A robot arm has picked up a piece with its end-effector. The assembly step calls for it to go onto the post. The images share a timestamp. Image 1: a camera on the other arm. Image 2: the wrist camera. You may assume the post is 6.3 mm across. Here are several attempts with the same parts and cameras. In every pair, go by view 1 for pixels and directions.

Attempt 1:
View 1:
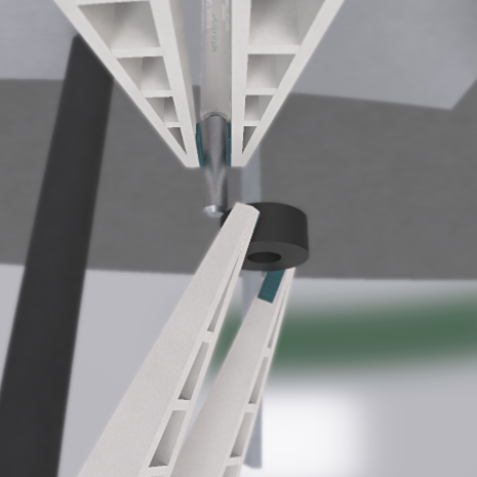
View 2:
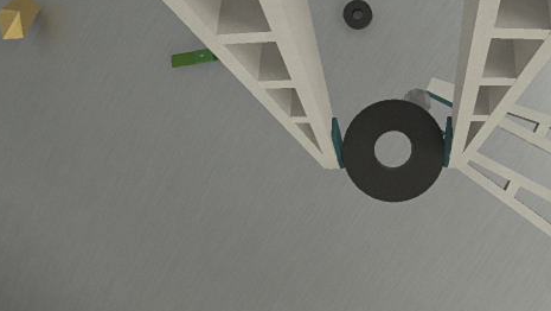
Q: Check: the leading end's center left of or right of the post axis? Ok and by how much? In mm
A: right, 11.7 mm

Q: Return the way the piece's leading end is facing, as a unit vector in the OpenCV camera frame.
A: [0.01, -0.91, 0.41]

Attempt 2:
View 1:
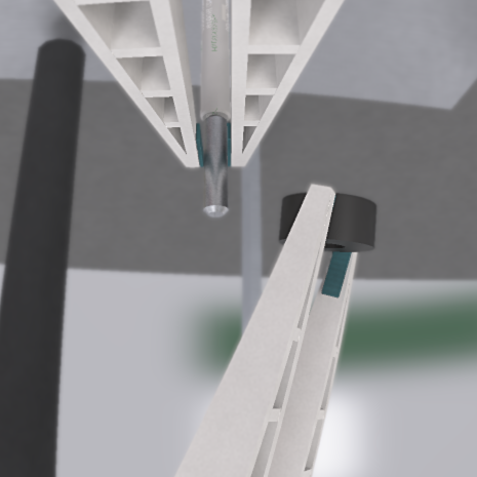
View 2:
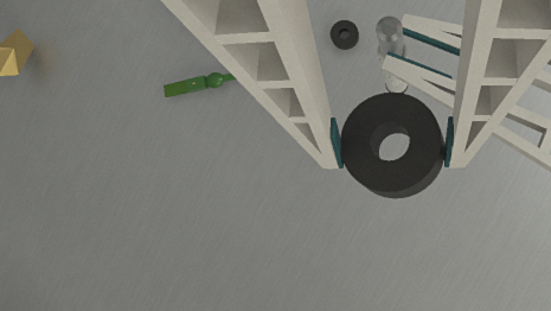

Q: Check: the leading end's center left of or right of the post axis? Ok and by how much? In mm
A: right, 26.7 mm

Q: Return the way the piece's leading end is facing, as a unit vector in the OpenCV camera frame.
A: [0.10, -0.98, 0.18]

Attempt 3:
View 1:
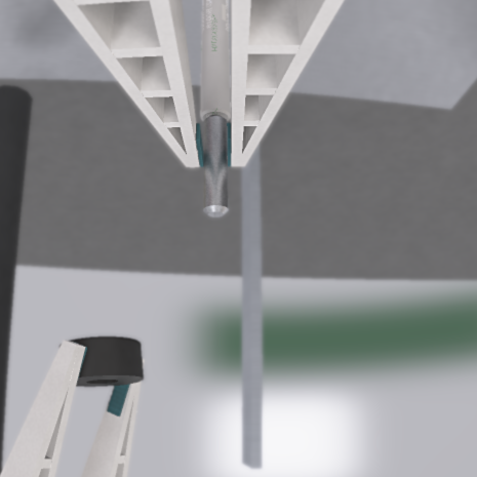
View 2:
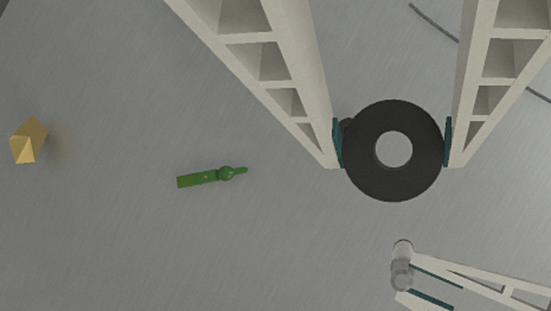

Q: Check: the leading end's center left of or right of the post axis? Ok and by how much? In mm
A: left, 28.3 mm

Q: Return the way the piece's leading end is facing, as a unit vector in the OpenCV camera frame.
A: [-0.12, -0.90, 0.41]

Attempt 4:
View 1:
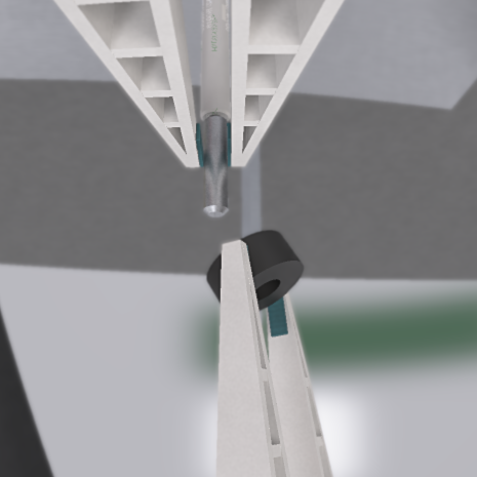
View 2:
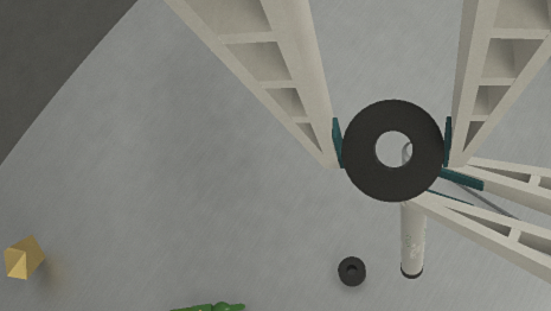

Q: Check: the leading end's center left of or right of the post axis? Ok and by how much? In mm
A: right, 6.9 mm

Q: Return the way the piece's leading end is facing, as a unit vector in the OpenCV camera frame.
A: [-0.48, -0.71, 0.51]
